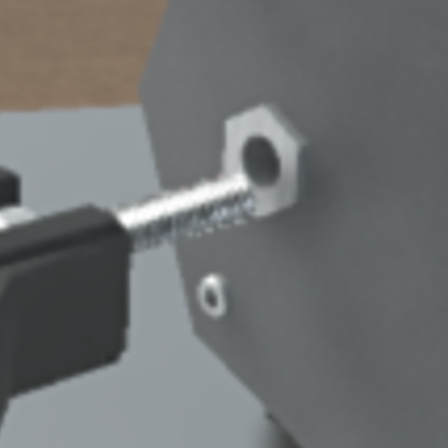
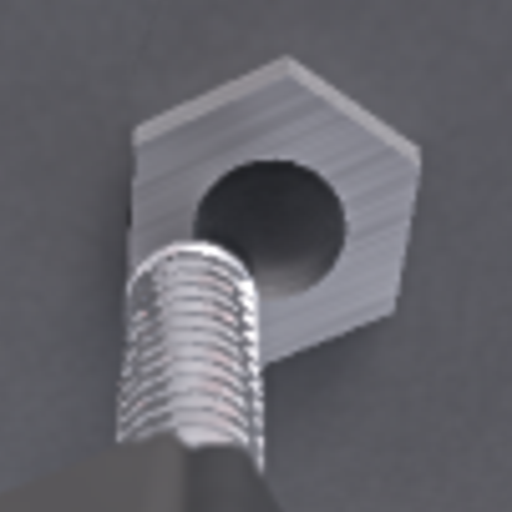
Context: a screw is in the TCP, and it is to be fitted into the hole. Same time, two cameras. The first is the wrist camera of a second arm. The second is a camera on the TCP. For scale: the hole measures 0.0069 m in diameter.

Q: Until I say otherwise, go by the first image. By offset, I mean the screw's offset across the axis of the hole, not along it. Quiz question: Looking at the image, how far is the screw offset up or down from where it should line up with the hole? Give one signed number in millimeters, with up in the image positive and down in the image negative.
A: -3.4 mm
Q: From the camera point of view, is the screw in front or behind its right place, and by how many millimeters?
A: Behind, 1.8 mm
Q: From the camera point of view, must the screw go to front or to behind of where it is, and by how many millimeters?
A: To front, 1.8 mm
